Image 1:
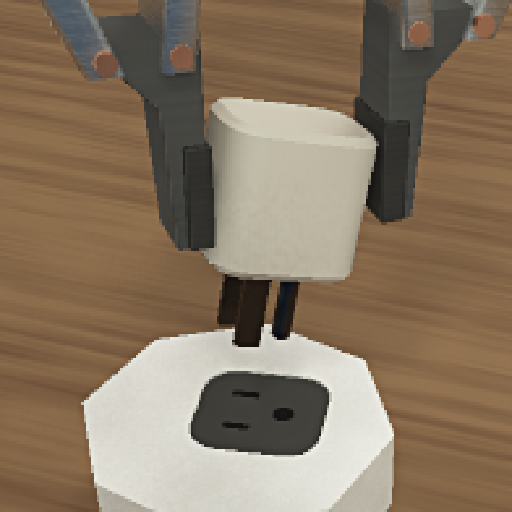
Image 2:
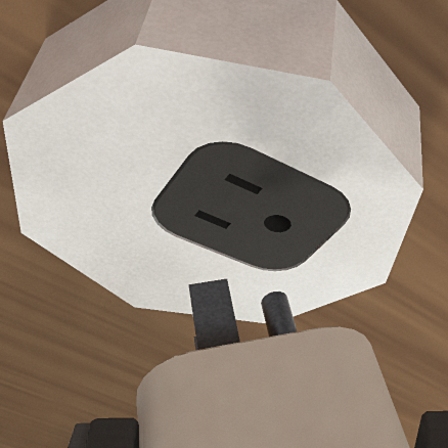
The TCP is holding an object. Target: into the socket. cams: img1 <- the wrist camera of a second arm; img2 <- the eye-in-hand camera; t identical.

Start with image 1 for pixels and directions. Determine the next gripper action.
Swing the object's rear end 13 degrees to the left and 14 degrees toward the viewer, pivoting on its tip. Roll it 30 degrees clockwise, as seen from its rear end. Shift the object 1.6 mm toward the viewer. Then push it straight in.
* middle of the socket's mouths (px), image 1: (260, 411)
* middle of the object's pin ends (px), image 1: (257, 336)
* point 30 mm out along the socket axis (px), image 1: (254, 313)
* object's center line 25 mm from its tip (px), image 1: (275, 234)
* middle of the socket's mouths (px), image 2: (251, 212)
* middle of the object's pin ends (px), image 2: (240, 304)
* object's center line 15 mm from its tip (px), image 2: (254, 371)
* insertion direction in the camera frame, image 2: [-0.01, -0.72, 0.69]
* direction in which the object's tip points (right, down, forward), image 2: [-0.31, -0.58, 0.75]
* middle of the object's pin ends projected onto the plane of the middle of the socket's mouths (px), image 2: (255, 208)
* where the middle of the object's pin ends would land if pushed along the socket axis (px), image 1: (261, 407)
